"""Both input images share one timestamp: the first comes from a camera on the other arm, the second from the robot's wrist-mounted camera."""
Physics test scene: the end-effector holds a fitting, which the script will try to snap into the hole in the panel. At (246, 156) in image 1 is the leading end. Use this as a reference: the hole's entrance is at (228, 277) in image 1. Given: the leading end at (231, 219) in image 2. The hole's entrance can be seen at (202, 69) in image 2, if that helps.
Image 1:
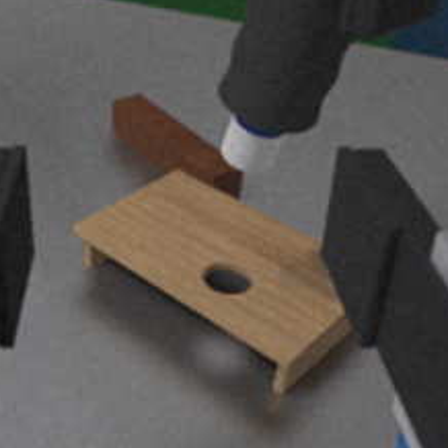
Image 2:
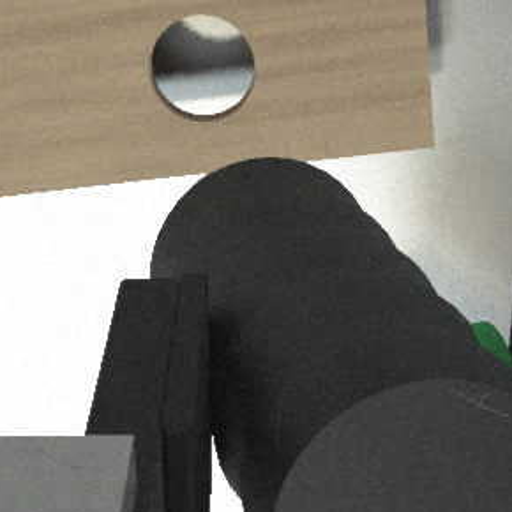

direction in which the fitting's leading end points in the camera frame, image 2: [-0.24, -0.47, 0.85]
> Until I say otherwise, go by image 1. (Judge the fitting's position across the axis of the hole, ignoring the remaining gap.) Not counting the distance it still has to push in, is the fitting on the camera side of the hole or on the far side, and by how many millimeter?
On the camera side, 8.2 mm.
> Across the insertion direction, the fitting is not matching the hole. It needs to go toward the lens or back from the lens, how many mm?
Back from the lens, 8.2 mm.
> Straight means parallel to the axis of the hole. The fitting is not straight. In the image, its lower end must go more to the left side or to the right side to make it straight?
right
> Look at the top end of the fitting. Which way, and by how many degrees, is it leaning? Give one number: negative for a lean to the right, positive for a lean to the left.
-11°
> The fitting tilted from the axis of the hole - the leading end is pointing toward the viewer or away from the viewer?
away
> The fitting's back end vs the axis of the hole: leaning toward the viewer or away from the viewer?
toward
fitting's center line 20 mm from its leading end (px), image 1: (271, 94)
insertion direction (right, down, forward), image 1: [-0.03, 0.80, 0.60]
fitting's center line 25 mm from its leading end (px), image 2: (278, 293)
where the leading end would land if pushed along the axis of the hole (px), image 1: (227, 294)
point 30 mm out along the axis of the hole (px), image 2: (192, 127)
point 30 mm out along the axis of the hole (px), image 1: (239, 198)
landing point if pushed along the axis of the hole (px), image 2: (239, 107)
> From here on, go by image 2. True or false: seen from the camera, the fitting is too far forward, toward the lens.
False
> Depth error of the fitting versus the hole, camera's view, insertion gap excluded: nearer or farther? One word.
farther
